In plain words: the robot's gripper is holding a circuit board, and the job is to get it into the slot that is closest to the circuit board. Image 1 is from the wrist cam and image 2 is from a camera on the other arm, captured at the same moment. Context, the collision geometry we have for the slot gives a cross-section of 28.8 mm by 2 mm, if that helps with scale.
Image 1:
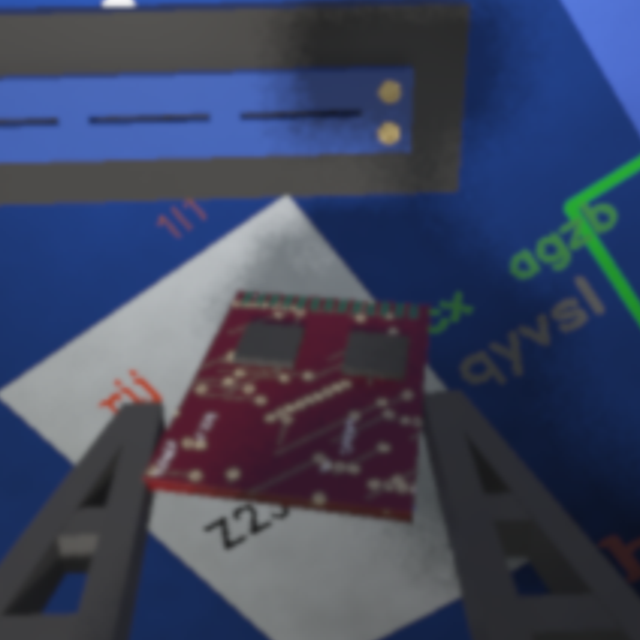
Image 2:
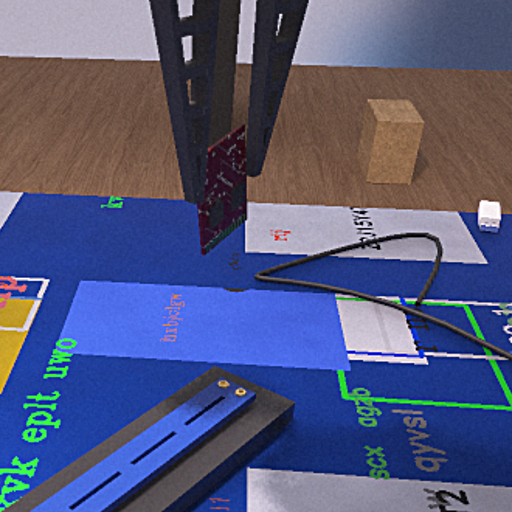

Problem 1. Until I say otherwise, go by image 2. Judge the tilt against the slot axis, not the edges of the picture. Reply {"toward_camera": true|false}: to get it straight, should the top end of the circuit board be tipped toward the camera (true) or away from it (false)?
{"toward_camera": false}
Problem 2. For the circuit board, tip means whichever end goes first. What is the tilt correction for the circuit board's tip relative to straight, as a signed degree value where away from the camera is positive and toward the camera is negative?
-11°
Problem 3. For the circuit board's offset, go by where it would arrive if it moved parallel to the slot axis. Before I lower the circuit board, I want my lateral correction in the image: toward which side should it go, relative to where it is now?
The left.
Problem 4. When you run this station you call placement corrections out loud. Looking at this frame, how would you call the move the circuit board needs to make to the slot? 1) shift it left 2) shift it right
1
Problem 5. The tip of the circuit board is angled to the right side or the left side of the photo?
It is angled to the right side.
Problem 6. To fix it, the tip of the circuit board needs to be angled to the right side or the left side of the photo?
It needs to be angled to the left side.
